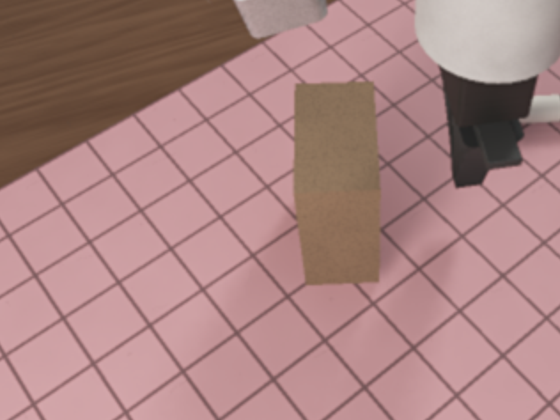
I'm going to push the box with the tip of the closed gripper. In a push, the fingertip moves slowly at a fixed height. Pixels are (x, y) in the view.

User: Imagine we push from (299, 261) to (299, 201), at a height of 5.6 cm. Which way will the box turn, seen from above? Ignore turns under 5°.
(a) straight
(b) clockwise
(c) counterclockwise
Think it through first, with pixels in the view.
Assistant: In the view, it goes mostly up.
The center of mass is at (338, 186). Projected to the push's height, it's at (337, 174).
The push's line passes left of the center of mass.
Pushing up, left of the center of mass, turns it clockwise.
Answer: b
